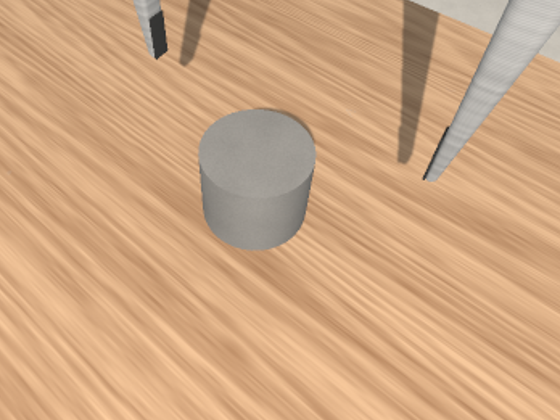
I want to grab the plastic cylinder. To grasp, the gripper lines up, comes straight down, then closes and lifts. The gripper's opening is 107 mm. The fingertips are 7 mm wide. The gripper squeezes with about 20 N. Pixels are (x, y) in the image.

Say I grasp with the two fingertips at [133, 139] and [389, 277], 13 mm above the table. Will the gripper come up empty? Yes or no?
No
